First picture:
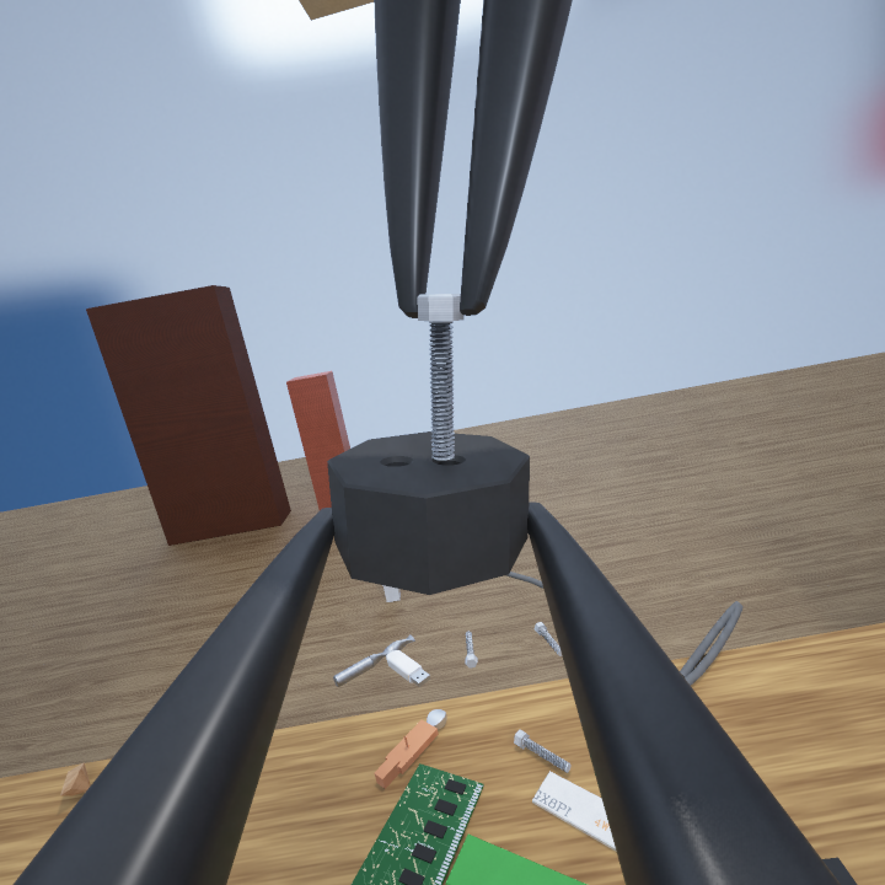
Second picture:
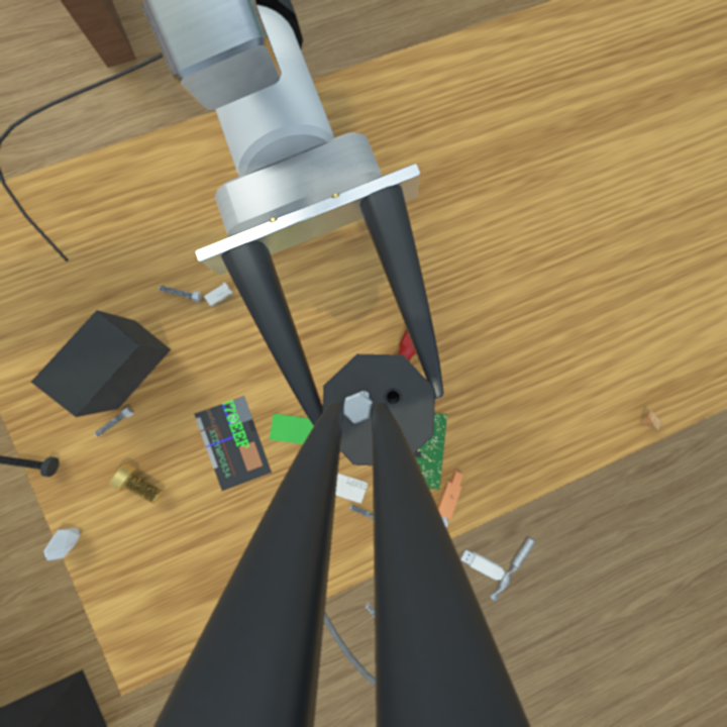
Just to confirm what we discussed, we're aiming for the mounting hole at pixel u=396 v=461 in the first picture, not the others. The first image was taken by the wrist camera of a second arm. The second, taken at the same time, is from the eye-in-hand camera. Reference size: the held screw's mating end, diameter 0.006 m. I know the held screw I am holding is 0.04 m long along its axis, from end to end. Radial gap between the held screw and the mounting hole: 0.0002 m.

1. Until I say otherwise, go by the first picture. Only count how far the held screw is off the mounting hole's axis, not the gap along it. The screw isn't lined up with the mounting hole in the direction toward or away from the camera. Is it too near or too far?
Too near
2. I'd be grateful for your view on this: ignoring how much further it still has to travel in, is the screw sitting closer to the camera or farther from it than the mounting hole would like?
closer
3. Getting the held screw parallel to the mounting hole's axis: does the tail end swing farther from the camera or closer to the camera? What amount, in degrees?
1 deg farther
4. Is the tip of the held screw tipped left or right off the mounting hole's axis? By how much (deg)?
1 deg left
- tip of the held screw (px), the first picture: (443, 457)
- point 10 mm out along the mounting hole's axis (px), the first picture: (394, 424)
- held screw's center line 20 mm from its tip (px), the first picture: (441, 379)
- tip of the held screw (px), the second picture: (363, 397)
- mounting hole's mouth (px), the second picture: (393, 397)
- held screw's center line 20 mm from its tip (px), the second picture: (360, 402)
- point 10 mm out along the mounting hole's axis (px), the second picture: (393, 400)
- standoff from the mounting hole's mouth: 2.3 mm
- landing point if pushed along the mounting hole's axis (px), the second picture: (363, 397)
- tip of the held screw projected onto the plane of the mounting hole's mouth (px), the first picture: (443, 465)
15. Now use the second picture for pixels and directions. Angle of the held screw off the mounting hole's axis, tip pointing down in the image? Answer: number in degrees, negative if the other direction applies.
0
